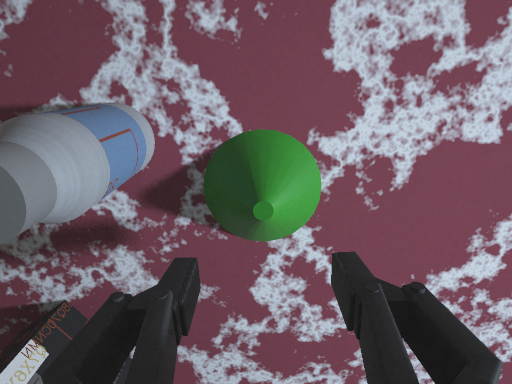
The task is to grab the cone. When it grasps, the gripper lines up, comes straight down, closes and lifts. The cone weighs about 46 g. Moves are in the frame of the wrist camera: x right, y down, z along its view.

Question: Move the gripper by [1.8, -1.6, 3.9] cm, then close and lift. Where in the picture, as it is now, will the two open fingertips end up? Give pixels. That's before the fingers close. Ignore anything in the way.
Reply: [244, 225] and [347, 221]

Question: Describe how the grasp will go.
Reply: A finger hits the cone on the way in.

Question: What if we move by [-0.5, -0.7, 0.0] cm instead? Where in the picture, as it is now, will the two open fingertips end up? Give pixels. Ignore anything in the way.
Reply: [188, 256] and [320, 251]

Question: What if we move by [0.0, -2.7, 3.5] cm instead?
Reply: [210, 206] and [316, 202]

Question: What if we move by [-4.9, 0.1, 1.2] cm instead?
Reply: [99, 268] and [220, 264]

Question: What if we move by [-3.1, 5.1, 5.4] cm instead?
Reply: [163, 335] and [258, 332]

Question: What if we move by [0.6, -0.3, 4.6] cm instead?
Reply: [223, 247] and [322, 243]

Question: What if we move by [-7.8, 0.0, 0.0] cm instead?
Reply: [20, 272] and [150, 268]
